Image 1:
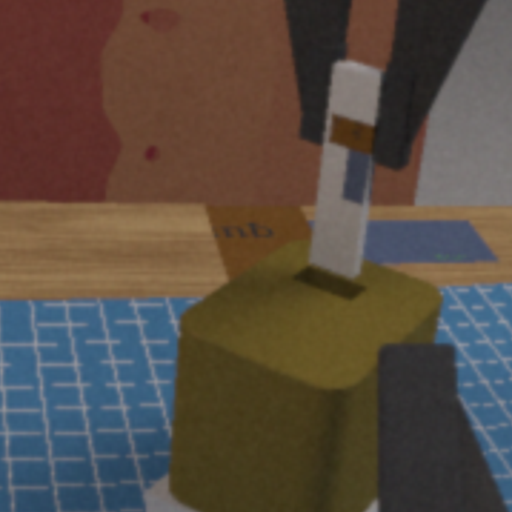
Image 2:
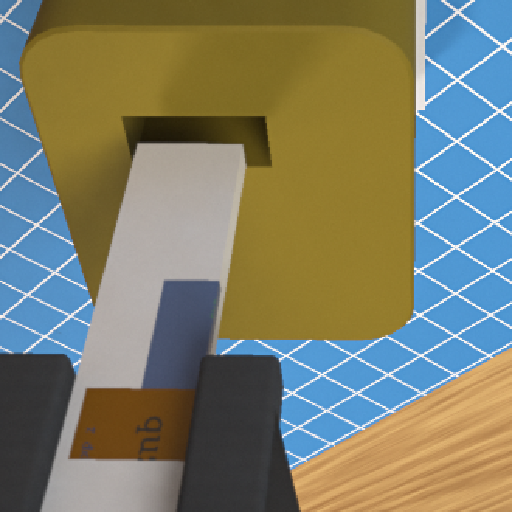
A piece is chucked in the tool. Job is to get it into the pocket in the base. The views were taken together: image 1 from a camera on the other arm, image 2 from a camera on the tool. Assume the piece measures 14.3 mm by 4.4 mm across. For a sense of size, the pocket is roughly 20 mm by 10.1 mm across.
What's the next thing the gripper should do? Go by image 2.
It's lined up and straight, so guide it straight in.
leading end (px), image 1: [334, 270]
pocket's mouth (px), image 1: [329, 282]
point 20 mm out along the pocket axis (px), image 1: [338, 221]
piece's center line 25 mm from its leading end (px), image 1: [344, 192]
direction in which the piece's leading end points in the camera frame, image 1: [-0.12, 0.94, 0.33]
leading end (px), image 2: [193, 149]
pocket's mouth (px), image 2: [197, 141]
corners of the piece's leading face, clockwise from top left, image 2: [147, 143], [237, 144], [238, 156], [150, 155]
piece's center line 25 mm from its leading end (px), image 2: [161, 297]
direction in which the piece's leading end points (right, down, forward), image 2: [0.03, -0.68, 0.73]
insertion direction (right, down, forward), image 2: [0.02, -0.68, 0.73]
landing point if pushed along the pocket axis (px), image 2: [196, 132]
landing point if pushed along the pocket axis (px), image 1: [332, 280]
